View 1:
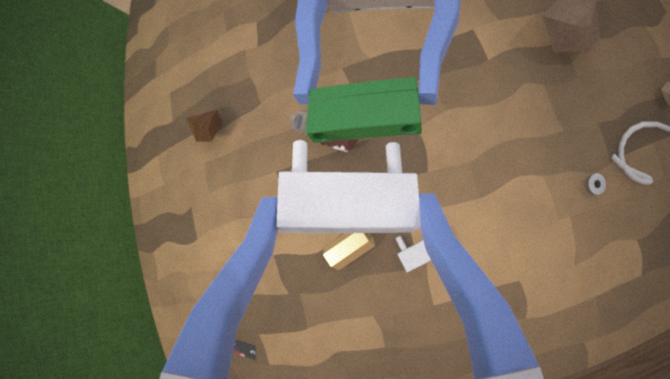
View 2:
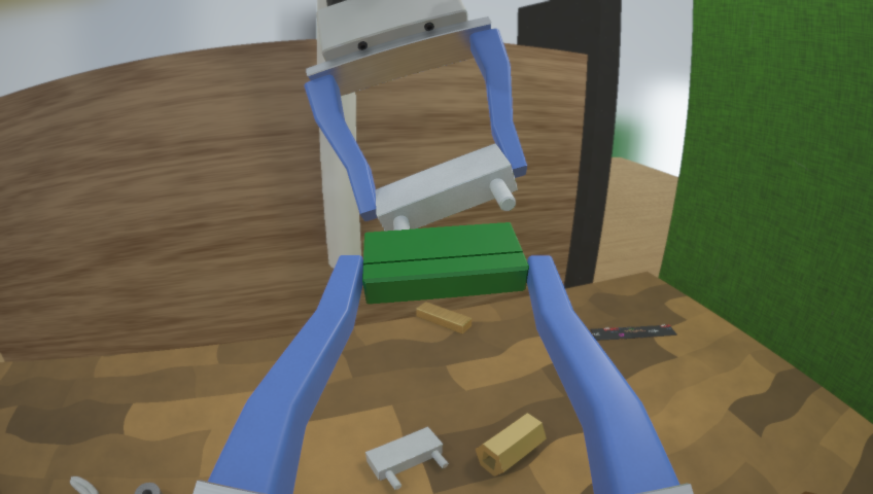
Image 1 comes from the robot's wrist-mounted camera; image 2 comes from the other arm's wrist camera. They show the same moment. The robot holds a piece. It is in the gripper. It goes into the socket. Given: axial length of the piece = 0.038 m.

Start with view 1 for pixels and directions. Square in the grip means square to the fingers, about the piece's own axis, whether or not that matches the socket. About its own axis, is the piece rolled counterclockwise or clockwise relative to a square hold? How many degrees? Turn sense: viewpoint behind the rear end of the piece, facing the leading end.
5.6° clockwise

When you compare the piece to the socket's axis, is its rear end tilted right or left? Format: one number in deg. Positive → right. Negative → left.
2.8

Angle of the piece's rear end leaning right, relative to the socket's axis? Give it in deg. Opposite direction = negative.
2.8

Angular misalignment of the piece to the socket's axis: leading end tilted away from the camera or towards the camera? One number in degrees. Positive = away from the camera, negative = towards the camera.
-0.9

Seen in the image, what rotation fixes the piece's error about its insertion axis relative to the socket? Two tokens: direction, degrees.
anticlockwise 18.7

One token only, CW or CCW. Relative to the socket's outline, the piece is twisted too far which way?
CW
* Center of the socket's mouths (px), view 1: (363, 133)
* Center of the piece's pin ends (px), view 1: (347, 143)
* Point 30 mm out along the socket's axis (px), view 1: (363, 198)
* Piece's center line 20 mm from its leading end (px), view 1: (348, 187)
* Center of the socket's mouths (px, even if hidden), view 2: (438, 238)
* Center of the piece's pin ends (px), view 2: (456, 224)
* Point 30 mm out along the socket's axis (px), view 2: (430, 195)
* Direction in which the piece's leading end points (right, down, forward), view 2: [0.15, 0.58, -0.80]
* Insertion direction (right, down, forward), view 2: [0.11, 0.61, -0.79]
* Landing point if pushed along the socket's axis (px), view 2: (458, 233)
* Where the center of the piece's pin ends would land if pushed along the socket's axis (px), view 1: (347, 132)
